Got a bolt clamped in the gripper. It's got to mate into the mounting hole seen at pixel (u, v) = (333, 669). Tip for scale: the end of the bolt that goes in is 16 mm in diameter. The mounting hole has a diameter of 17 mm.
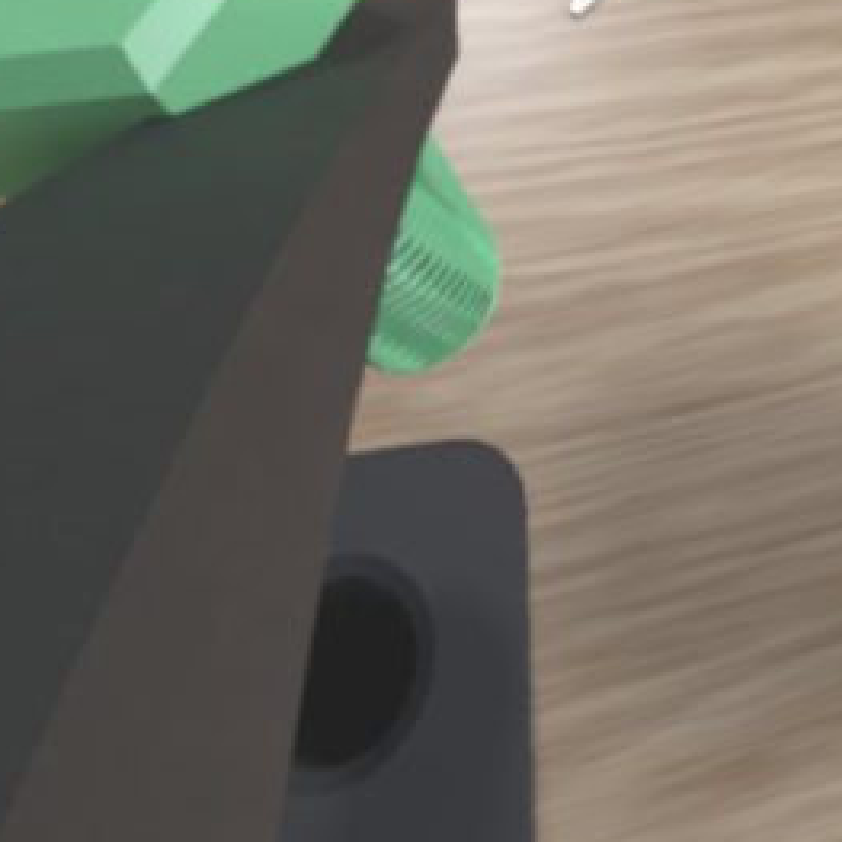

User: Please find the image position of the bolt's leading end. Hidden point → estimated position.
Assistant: [419, 285]

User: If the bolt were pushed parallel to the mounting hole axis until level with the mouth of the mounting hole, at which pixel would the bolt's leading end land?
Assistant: [439, 385]

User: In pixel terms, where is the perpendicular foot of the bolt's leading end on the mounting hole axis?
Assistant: [274, 644]

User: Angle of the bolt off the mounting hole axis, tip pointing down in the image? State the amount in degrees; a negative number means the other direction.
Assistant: -1

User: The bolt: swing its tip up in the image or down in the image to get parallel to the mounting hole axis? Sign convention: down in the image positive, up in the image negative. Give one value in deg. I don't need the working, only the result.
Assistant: 1

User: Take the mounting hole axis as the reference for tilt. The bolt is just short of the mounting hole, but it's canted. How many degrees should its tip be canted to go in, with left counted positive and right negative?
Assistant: +10°

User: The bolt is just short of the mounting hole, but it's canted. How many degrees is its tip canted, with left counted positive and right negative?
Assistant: -10°

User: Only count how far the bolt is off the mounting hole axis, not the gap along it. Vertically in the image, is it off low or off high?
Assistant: High
